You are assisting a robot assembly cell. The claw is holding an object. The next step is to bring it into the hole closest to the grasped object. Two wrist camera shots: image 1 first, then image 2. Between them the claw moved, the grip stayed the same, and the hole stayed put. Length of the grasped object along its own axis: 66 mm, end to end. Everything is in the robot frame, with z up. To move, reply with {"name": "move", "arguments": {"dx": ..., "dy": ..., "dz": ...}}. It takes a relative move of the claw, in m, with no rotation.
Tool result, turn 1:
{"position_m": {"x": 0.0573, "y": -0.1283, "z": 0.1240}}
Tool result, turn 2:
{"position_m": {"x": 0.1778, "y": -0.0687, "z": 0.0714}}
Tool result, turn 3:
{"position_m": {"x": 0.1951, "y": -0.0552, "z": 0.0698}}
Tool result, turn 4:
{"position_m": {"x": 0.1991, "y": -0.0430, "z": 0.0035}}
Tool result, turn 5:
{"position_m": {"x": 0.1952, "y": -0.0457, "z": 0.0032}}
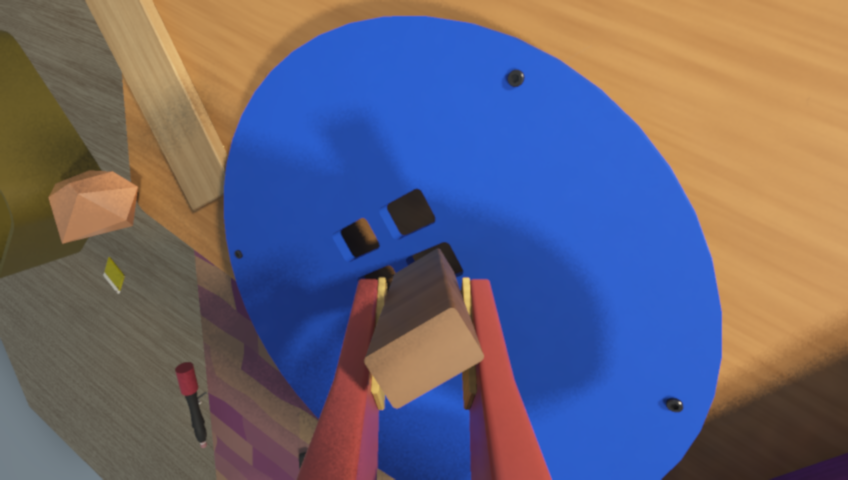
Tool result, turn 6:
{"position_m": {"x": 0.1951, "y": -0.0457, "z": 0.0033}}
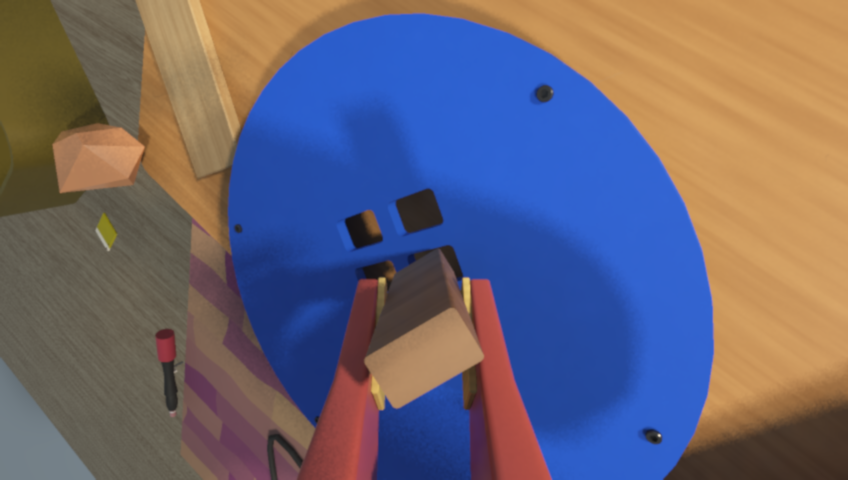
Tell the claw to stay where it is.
{"name": "move", "arguments": {"dx": 0.0000, "dy": 0.0000, "dz": 0.0000}}
